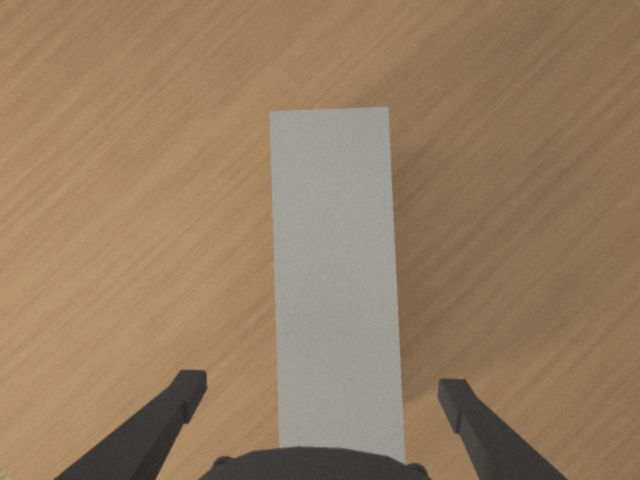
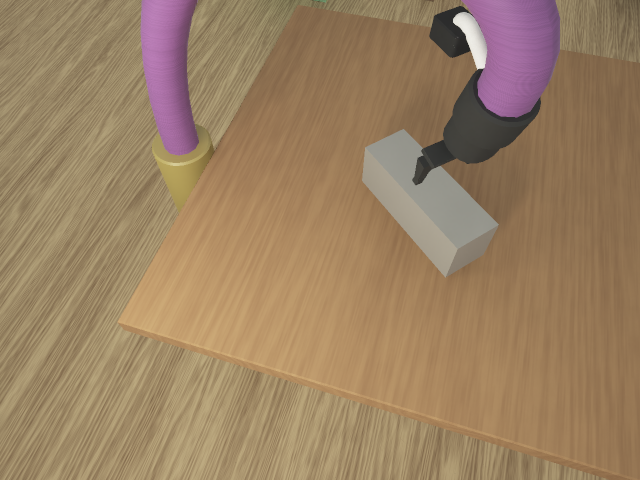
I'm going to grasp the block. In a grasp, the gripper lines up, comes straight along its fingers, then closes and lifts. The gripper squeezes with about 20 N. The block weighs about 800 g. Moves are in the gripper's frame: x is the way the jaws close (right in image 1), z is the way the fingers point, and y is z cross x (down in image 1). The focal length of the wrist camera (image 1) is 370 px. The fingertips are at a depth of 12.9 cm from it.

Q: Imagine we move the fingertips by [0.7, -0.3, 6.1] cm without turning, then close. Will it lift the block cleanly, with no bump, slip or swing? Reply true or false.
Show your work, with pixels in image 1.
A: Open fingertips: [258, 306] and [416, 311]
Their height above the table: 8.0 cm
Way in: clear.
Between the pads: nothing. They close 0.9 cm short of it.
Answer: false
